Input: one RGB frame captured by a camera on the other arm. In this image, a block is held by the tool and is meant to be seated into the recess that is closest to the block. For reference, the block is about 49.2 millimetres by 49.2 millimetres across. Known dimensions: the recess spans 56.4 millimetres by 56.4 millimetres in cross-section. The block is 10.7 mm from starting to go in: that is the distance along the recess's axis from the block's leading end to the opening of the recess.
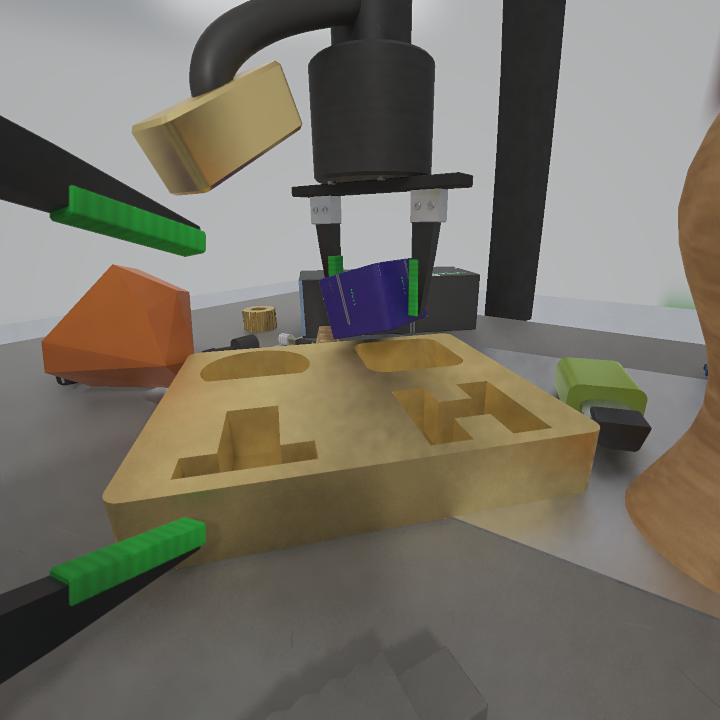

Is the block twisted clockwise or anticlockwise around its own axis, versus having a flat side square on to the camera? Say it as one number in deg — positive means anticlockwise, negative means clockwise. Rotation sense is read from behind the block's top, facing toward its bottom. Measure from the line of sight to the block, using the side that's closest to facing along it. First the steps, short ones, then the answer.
Across its bottom, its midline runs from (353, 332) to (412, 322)
Square to the camera, that would run from (345, 335) to (417, 319)
So it's rolled about 35° clockwise
=> -35
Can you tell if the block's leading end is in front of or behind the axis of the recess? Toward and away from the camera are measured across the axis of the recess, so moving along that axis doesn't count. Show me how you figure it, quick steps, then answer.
Bottom at (381, 327), recess at (405, 353)
Gap along the axis ≈ 10.7 mm
Pushed straight in, it lands at (381, 343)
Its miss has a component of 9.7 px away from the viewer
Scale that way ≈ 0.47 px/mm
Offset = 9.7 / 0.47 = 20.6 mm
=> behind
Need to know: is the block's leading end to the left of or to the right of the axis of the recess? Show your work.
Bottom at (381, 327), recess at (405, 353)
Gap along the axis ≈ 10.7 mm
Pushed straight in, it lands at (381, 343)
Its miss has a component of 24.4 px to the left
Scale that way ≈ 1.58 px/mm
Offset = 24.4 / 1.58 = 15.4 mm
=> left
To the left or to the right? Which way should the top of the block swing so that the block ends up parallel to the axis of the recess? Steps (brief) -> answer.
Bottom at (381, 327)
30 mm back along its center line: (370, 281)
If it were straight, that would be at (381, 280)
The difference has a component of 10.7 px to the left
At about 1.59 px/mm, that's 10.7 / 1.59 = 6.7 mm
Its top leans asin(6.7 / 30) = 13° that way, so its bottom points to the right
=> right
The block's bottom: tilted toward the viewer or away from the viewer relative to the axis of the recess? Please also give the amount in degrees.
toward, 9°
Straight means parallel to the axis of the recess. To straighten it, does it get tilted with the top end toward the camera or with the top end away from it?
Top toward
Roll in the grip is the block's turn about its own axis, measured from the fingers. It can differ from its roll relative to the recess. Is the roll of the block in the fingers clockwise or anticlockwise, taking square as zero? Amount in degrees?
0°
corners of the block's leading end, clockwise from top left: (330, 340), (372, 325), (430, 315), (392, 330)
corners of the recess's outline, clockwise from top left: (351, 344), (431, 337), (470, 363), (371, 373)
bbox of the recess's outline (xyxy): [351, 337, 470, 373]
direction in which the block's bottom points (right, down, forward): [0.23, 0.96, 0.18]
